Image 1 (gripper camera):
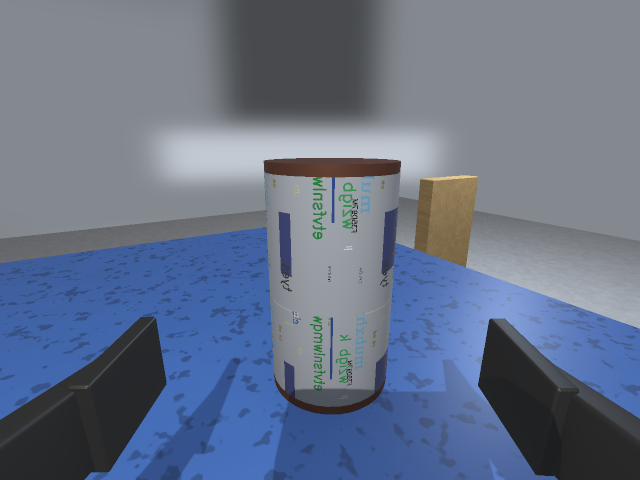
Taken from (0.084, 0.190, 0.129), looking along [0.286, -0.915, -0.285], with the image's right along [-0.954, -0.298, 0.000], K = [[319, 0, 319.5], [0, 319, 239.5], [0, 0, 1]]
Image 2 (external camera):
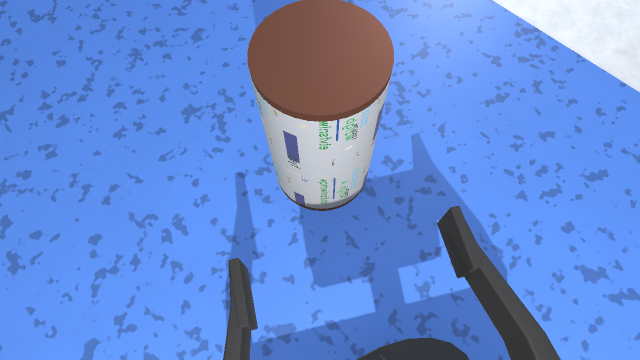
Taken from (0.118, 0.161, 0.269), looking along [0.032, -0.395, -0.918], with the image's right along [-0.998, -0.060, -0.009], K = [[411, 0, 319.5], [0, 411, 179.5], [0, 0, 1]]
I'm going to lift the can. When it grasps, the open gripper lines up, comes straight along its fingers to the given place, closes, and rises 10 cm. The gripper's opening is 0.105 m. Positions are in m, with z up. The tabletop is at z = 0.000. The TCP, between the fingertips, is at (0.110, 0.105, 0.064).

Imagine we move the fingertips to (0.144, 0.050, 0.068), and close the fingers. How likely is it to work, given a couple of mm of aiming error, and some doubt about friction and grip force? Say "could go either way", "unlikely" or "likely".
could go either way

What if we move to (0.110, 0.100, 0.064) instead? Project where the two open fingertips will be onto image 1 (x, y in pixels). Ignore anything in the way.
(173, 343) and (480, 344)

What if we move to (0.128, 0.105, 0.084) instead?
(107, 289) and (428, 290)

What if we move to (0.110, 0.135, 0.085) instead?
(47, 352) and (519, 354)

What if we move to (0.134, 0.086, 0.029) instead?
(160, 385) and (402, 387)
